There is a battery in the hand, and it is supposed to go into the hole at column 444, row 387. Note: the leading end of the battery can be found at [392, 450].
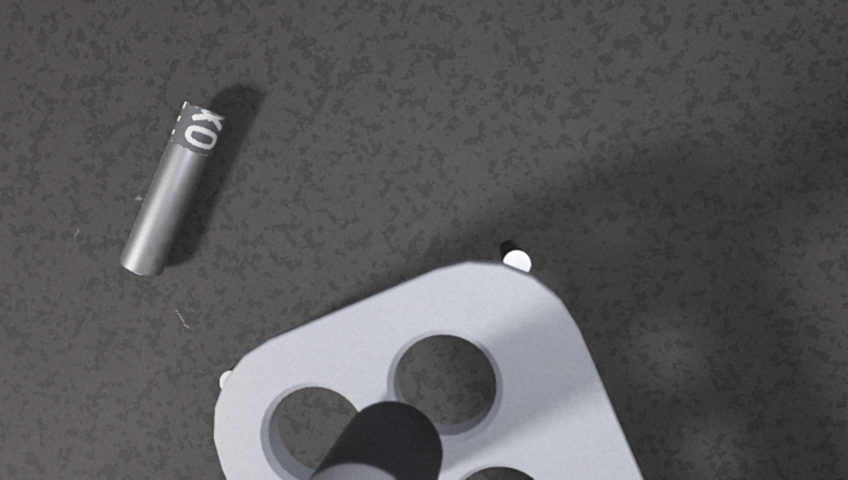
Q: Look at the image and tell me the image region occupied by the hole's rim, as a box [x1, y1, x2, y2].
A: [392, 335, 496, 438]
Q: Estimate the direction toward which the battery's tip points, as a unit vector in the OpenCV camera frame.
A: [0.14, -0.06, 0.99]
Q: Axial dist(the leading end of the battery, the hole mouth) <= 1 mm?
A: no
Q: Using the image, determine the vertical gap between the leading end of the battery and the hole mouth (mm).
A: 3.9 mm
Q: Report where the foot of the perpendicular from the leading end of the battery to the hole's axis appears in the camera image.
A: [442, 394]
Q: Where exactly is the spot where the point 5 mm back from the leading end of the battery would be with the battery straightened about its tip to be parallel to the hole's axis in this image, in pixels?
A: [387, 462]
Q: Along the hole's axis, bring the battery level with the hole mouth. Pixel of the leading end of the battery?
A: [395, 441]
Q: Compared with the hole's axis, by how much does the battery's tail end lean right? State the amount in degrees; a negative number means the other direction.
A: -2
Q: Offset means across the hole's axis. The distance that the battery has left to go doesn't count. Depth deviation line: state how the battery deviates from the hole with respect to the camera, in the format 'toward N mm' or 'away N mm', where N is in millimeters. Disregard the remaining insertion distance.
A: away 12.6 mm
